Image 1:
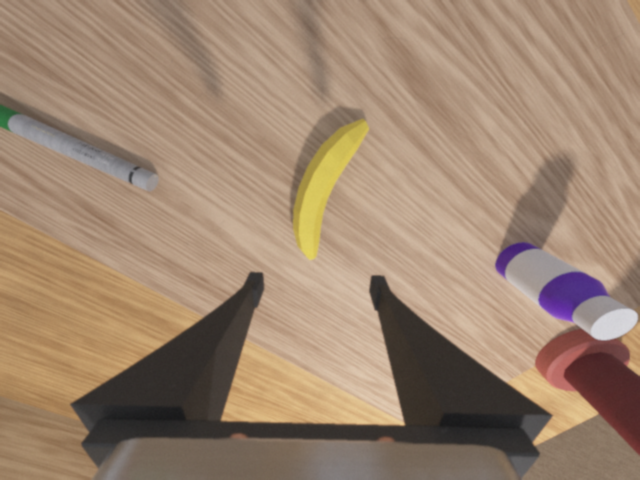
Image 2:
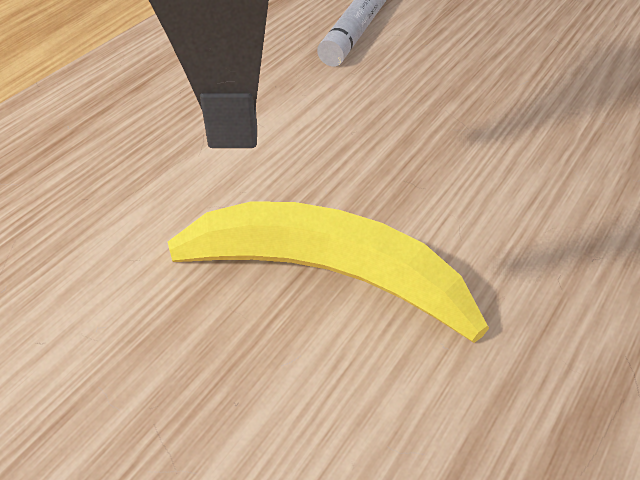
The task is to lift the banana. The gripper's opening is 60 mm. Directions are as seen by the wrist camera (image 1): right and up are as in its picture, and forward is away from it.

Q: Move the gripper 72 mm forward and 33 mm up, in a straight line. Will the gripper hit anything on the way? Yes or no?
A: No

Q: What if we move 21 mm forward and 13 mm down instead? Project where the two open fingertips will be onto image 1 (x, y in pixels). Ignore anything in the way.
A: [272, 295] and [362, 297]

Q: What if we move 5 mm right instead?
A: [273, 280] and [379, 283]

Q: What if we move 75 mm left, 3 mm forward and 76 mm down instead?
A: [135, 410] and [239, 412]

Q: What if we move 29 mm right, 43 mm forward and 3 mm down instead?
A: [316, 274] and [396, 276]
